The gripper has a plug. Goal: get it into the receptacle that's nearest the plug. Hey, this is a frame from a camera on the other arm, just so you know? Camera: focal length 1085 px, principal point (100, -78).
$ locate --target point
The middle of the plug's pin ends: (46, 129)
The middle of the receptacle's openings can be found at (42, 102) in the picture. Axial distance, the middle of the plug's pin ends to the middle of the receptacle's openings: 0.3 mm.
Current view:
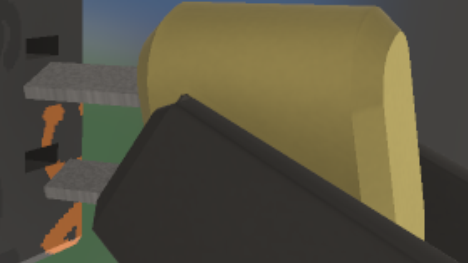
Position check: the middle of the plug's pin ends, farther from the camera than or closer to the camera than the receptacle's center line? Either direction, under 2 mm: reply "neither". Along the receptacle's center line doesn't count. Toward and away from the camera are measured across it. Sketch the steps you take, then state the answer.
Leading end at (46, 129), receptacle at (42, 102)
Gap along the axis ≈ 0.3 mm
Pushed straight in, it lands at (43, 129)
Its miss has a component of 3.5 px farther from the camera
Scale that way ≈ 4.47 px/mm
Offset = 3.5 / 4.47 = 0.8 mm
Answer: neither
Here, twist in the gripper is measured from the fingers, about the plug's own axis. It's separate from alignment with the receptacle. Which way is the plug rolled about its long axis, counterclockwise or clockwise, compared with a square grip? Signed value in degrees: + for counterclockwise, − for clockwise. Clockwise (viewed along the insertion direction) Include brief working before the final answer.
Across its leading end, its midline runs from (34, 73) to (57, 183)
Square in the fingers, that would run from (46, 67) to (45, 191)
So it's rolled about 21° counterclockwise
Answer: 21
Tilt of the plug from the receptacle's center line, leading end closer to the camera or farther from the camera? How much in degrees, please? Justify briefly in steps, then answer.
Leading end at (46, 129)
30 mm back along its center line: (295, 152)
If it were straight, that would be at (295, 152)
The difference has a component of 0.0 px closer to the camera
At about 3.08 px/mm, that's 0.0 / 3.08 = 0.0 mm
Its tail end leans asin(0.0 / 30) = 0° that way
Answer: 0°
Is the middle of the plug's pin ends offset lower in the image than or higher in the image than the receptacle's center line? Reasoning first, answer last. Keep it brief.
Leading end at (46, 129), receptacle at (42, 102)
Gap along the axis ≈ 0.3 mm
Pushed straight in, it lands at (43, 129)
Its miss has a component of 26.6 px down in the image
Scale that way ≈ 8.79 px/mm
Offset = 26.6 / 8.79 = 3.0 mm
Answer: Lower
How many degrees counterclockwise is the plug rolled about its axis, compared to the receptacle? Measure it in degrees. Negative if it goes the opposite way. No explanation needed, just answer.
21
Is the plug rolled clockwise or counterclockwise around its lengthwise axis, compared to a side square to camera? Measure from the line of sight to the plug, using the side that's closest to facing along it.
Counterclockwise
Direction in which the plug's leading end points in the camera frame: [-0.88, 0.01, 0.48]
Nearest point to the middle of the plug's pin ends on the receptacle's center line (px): (45, 102)
